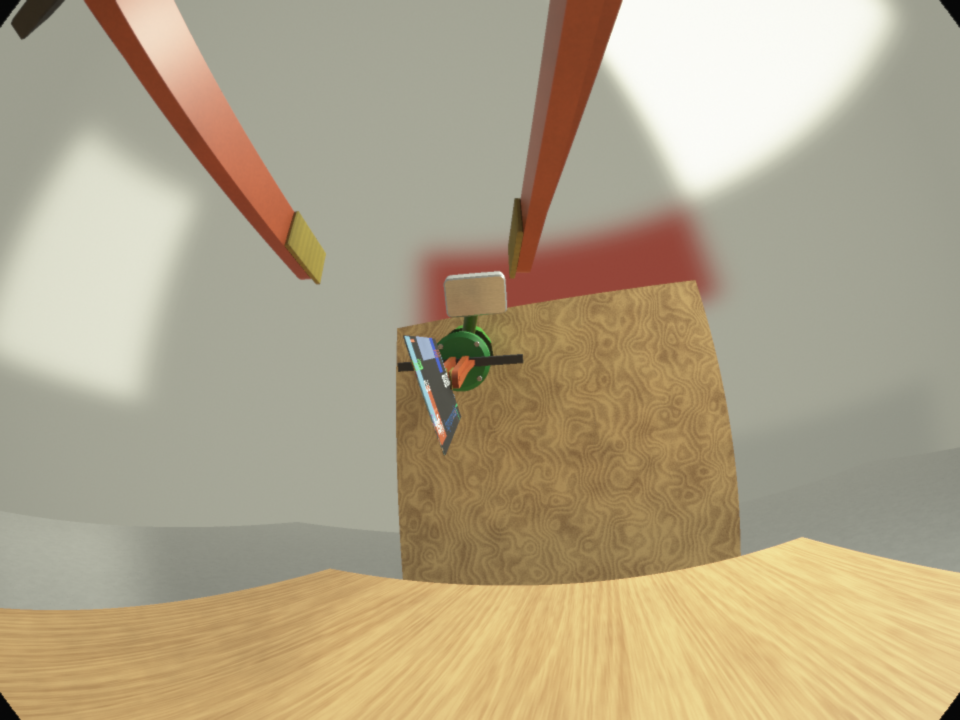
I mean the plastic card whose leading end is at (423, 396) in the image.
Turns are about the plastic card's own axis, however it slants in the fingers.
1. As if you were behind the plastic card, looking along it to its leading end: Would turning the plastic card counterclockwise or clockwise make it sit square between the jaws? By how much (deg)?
Counterclockwise, 14.3 deg
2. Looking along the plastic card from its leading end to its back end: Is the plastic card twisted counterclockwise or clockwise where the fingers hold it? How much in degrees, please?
Counterclockwise, 14.3 deg
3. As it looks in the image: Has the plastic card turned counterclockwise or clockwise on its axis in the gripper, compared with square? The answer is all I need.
Counterclockwise
